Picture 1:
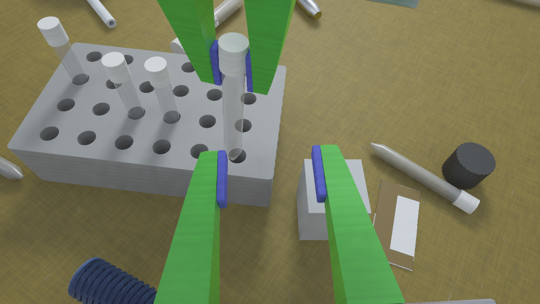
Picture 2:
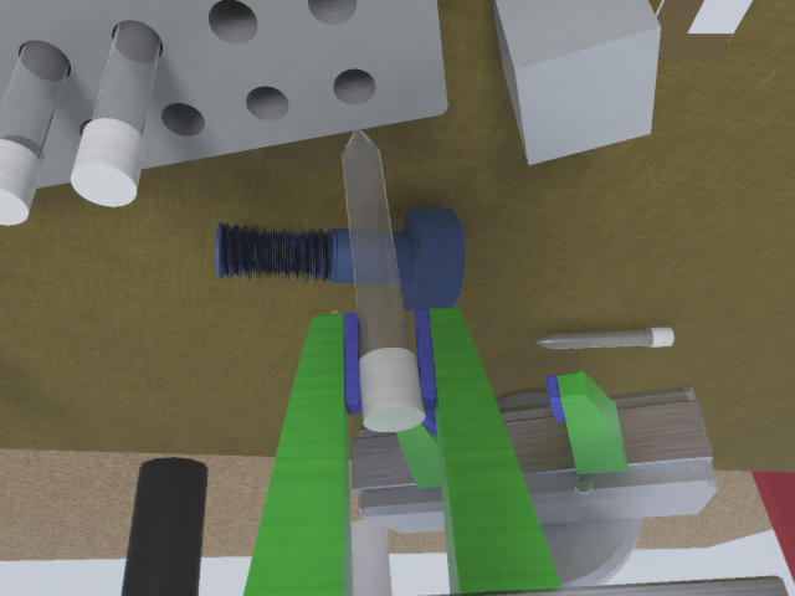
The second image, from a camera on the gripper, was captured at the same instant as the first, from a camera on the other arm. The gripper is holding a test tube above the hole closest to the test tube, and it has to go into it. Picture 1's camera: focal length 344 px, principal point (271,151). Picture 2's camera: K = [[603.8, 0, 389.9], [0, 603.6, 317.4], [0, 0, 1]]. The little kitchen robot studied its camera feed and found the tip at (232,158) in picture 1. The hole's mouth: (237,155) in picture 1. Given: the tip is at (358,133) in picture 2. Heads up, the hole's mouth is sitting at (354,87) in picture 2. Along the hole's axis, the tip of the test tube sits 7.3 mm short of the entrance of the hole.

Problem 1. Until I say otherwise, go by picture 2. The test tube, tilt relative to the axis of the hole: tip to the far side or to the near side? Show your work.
Tip at (358,133)
50 mm back along its center line: (381,314)
If it were straight, that would be at (370,320)
The difference has a component of 4.7 px to the near side
At about 2.79 px/mm, that's 4.7 / 2.79 = 1.7 mm
Its tail end leans asin(1.7 / 50) = 2° that way, so its tip points to the far side
So: Far side
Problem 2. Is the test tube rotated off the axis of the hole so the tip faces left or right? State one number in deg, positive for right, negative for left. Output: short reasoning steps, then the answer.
Tip at (358,133)
50 mm back along its center line: (381,314)
If it were straight, that would be at (370,320)
The difference has a component of 11.1 px right
At about 5.4 px/mm, that's 11.1 / 5.4 = 2.1 mm
Its tail end leans asin(2.1 / 50) = 2° that way, so its tip points left
So: -2
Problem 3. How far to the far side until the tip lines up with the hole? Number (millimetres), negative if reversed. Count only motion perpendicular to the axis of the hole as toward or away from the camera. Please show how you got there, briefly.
Picture 2: tip at (358,133), hole at (354,87)
Picture 1: tip at (232,158), hole at (237,155)
Let g be the gap along the axis, d the offset away from picture 2's camera, and s the offset to the right in picture 2
s ≈ 0.2 mm
In picture 2 it looks 9.8 mm out along the axis: 0.62 g + 0.79 d = 9.8
In picture 1 it looks -1.3 mm out along the axis: 0.54 g - 0.78 d - 0.31 s = -1.3
Solving: g = 7.3 mm, d = 6.7 mm
So: -6.7
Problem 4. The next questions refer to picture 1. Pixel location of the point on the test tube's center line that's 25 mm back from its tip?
(233,127)
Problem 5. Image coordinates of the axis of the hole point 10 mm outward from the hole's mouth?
(236,145)
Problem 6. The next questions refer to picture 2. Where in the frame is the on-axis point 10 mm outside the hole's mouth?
(356,117)
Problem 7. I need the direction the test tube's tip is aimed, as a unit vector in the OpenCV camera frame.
[-0.11, -0.83, 0.54]
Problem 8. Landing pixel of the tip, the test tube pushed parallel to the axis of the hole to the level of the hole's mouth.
(356,111)
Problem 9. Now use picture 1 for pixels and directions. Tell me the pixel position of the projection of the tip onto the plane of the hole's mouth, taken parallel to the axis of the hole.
(233,166)
